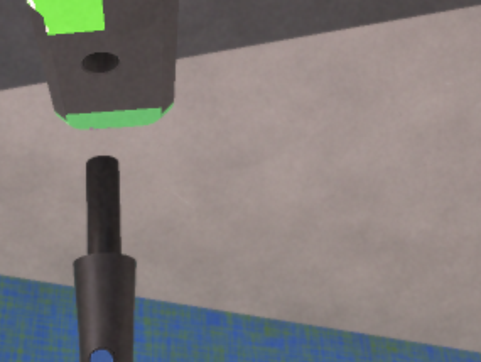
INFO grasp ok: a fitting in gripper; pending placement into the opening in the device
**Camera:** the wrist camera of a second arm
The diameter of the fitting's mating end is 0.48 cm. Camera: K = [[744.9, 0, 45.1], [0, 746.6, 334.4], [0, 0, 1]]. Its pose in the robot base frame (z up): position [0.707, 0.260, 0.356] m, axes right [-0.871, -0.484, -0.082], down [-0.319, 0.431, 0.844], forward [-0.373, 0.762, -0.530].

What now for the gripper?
It's lined up and straight, so guide it straight in.
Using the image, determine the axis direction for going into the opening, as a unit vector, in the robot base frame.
[0.23, -0.25, -0.94]
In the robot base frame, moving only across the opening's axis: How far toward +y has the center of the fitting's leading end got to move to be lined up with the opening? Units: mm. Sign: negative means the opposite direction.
0.0
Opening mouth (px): (100, 64)
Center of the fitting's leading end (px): (102, 162)
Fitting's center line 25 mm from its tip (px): (105, 331)
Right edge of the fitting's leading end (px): (119, 161)
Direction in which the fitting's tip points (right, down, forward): [0.00, -0.97, 0.23]
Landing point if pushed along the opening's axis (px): (100, 64)
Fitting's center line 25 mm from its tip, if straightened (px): (105, 331)
